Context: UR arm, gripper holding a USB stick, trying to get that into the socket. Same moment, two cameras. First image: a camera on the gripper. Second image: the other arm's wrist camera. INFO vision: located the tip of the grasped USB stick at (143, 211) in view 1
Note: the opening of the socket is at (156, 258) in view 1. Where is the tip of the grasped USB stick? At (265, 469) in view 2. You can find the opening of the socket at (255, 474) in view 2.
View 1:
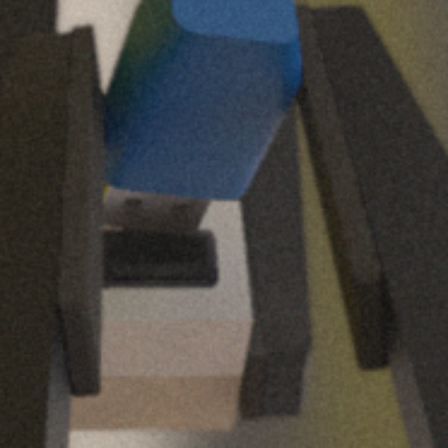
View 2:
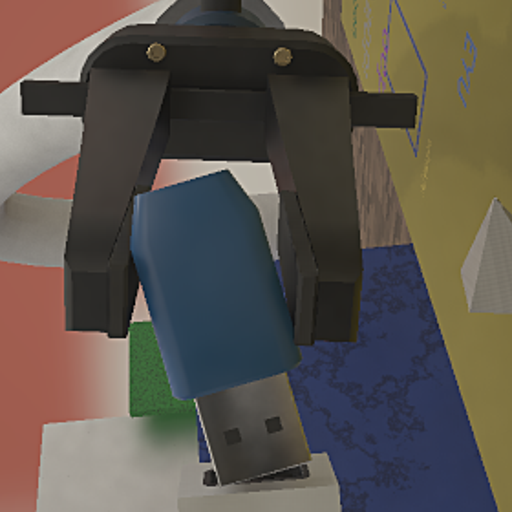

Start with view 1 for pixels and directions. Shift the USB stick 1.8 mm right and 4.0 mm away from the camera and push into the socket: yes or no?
No. That move goes the wrong way. Tilt the USB stick's back end 11° left, pivoting on its tip. Move the USB stick 1.8 mm right and 4.0 mm towards the camera. Then push it straight in.
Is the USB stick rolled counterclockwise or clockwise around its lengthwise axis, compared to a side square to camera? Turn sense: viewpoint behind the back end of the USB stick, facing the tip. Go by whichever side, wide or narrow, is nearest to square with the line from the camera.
Counterclockwise
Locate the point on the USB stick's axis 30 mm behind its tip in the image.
(212, 53)
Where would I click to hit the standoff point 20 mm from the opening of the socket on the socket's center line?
(164, 157)
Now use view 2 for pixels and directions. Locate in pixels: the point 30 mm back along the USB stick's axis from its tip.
(199, 241)
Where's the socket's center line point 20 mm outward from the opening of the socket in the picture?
(241, 321)
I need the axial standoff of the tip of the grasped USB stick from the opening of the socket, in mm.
1.9 mm
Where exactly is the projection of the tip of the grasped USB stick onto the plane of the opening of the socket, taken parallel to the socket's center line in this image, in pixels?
(266, 484)
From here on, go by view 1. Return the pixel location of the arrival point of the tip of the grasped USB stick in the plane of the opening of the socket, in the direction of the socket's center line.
(143, 220)
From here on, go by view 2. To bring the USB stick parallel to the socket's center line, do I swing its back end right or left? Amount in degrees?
Right, 11°
